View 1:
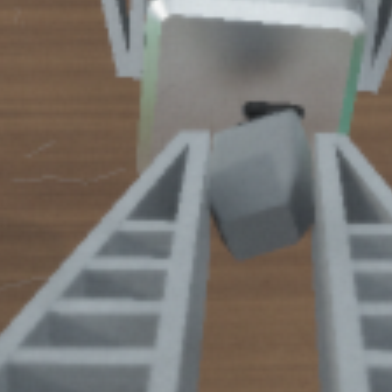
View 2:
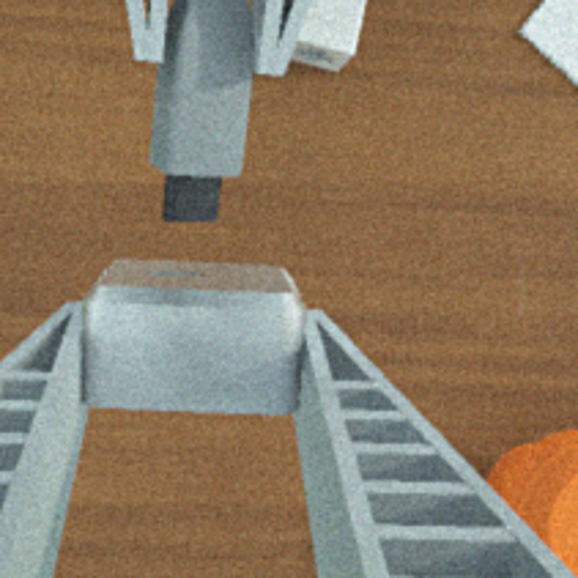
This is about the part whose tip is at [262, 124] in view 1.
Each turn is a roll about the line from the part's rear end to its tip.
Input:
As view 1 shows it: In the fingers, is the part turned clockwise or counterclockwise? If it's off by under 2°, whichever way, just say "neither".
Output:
Counterclockwise
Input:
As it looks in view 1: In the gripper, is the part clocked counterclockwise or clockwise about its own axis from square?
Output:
Counterclockwise
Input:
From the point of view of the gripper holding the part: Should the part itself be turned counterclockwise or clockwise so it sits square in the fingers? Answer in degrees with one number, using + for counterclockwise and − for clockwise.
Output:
-20
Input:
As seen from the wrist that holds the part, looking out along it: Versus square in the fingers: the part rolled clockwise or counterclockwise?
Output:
Counterclockwise
